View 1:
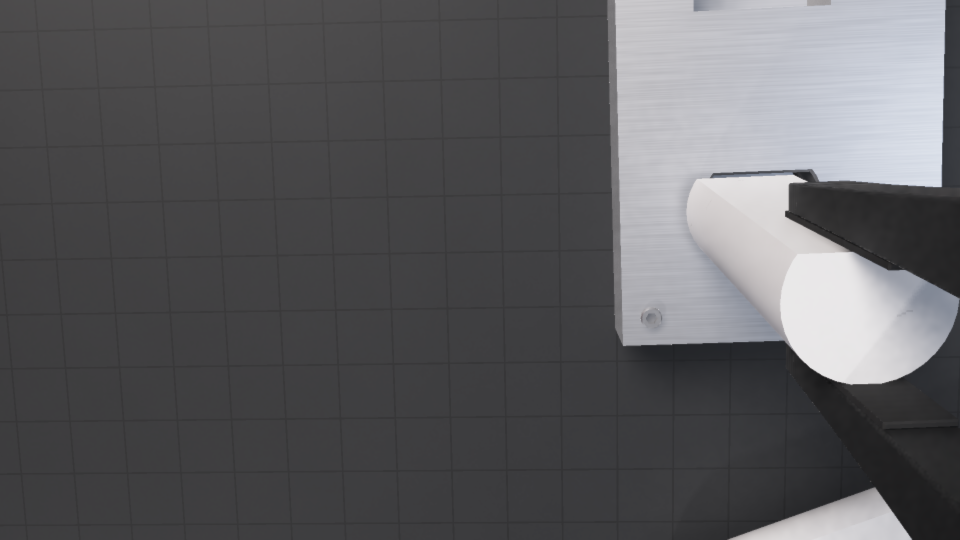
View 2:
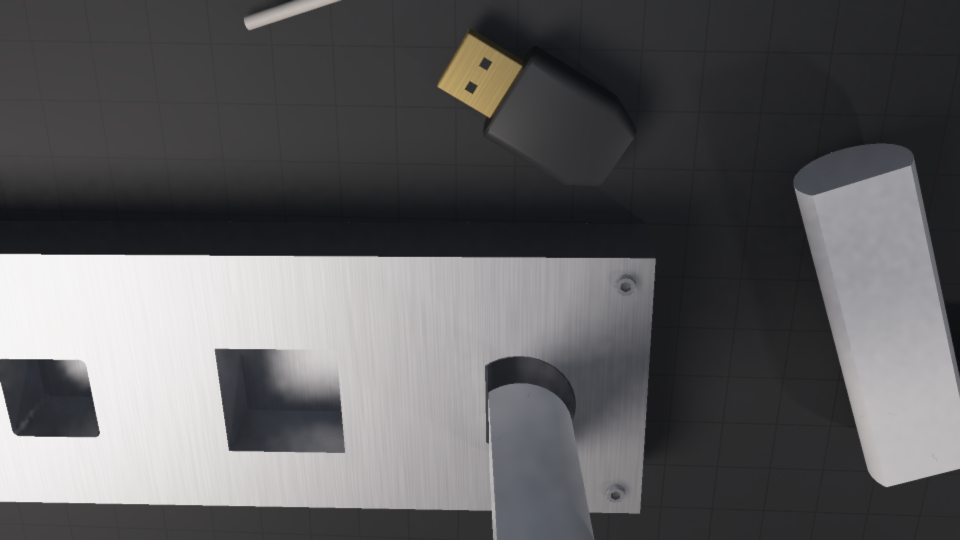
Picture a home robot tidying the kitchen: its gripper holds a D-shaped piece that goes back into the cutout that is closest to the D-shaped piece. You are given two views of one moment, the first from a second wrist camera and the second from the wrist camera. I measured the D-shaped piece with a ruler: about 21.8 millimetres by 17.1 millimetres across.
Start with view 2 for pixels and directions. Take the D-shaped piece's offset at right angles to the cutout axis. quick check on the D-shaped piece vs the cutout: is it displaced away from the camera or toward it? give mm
away from the camera, 4 mm

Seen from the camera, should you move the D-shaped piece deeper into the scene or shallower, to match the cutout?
Shallower

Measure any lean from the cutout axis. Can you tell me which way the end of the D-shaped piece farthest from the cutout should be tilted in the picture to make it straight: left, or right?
Left

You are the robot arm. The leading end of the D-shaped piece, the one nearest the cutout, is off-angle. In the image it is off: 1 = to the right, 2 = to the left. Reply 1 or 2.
2
